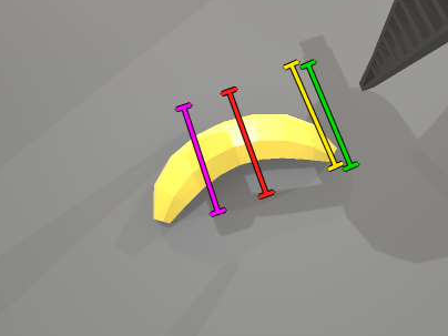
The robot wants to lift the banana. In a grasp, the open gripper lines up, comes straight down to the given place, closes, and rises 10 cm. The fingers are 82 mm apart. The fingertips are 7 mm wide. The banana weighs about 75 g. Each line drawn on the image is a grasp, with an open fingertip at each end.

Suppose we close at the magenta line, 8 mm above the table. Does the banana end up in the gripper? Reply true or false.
true
